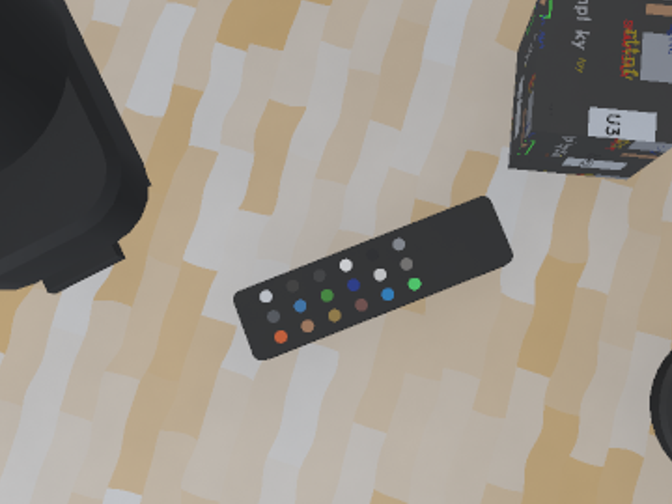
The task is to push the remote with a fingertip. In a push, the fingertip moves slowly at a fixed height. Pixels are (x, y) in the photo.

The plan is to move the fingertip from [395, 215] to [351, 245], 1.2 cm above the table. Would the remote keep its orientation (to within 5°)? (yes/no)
yes
